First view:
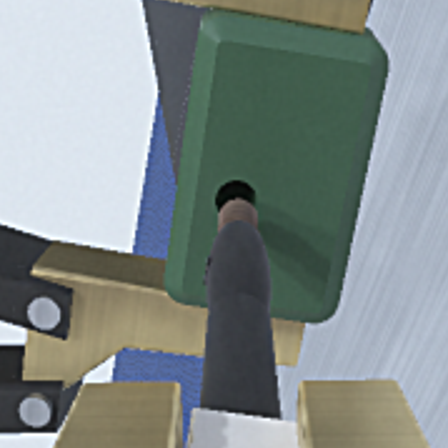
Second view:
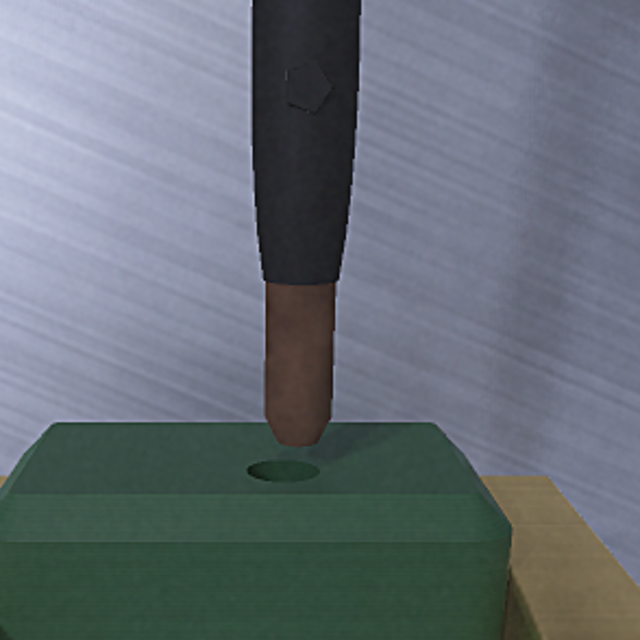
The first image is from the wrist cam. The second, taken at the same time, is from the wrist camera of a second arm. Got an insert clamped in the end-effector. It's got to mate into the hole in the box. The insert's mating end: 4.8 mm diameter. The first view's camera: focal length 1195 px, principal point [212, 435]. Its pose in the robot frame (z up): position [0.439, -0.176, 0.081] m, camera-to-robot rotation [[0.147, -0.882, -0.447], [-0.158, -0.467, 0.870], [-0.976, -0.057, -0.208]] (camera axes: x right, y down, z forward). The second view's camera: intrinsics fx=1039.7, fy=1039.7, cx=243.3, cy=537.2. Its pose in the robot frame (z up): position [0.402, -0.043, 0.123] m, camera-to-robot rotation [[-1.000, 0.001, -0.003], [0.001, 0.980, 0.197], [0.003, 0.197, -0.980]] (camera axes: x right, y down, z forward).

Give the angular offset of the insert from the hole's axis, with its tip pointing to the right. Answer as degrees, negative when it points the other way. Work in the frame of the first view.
0

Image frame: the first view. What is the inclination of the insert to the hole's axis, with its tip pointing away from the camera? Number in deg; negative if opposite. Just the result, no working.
0

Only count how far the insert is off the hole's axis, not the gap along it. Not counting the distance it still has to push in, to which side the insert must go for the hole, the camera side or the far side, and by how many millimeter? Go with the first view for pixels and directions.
To the camera side, 1.1 mm.

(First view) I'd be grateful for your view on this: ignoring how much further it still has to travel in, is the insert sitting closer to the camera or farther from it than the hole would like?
farther
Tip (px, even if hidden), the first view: [238, 214]
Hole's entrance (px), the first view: [236, 200]
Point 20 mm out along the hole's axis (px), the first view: [236, 250]
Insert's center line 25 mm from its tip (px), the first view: [238, 281]
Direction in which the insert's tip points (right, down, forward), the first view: [0.02, -0.45, 0.89]
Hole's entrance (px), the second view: [283, 470]
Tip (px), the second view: [297, 441]
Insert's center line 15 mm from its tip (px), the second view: [302, 223]
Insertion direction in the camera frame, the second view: [0.00, 0.93, 0.37]
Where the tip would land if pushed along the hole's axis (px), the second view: [297, 469]
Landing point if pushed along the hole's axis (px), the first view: [238, 209]
